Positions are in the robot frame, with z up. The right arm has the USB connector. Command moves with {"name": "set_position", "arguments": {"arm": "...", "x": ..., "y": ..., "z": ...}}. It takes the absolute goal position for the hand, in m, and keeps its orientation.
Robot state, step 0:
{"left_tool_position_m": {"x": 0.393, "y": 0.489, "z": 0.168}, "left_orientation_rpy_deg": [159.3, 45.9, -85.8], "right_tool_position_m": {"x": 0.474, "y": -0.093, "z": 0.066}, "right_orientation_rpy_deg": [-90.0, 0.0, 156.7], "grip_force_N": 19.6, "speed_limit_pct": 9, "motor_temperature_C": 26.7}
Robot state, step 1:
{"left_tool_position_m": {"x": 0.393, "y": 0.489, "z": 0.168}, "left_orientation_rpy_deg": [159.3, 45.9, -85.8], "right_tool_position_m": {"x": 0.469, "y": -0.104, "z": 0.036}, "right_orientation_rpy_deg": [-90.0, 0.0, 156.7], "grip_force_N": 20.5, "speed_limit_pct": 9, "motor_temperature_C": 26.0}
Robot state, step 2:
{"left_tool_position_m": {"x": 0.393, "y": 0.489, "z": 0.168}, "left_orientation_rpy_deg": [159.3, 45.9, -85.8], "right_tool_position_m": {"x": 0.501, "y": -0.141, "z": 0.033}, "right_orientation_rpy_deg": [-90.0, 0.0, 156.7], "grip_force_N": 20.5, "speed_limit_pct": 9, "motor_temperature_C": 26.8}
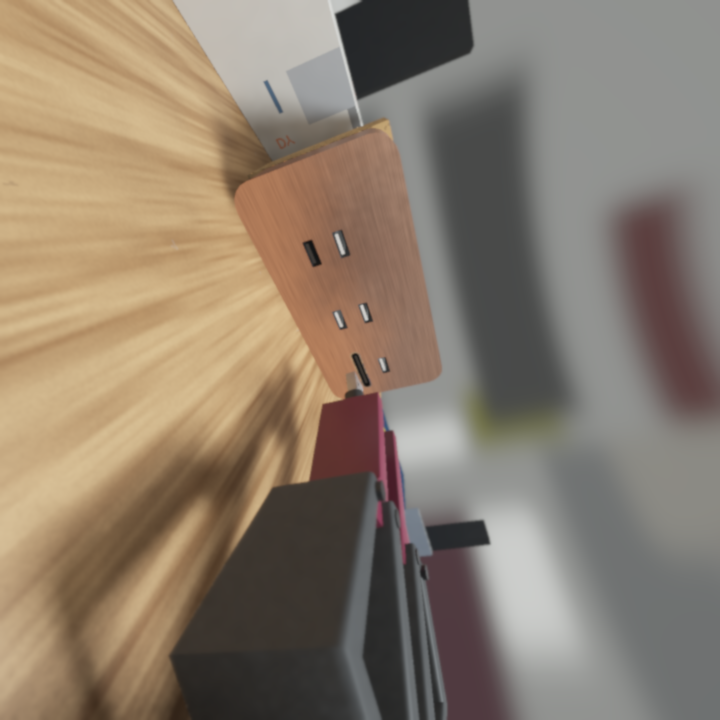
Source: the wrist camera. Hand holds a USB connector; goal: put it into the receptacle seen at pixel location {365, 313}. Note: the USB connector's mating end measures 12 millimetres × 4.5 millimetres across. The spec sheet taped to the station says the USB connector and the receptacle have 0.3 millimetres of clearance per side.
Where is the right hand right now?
{"x": 0.501, "y": -0.141, "z": 0.033}
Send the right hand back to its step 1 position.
{"name": "set_position", "arguments": {"arm": "right", "x": 0.469, "y": -0.104, "z": 0.036}}
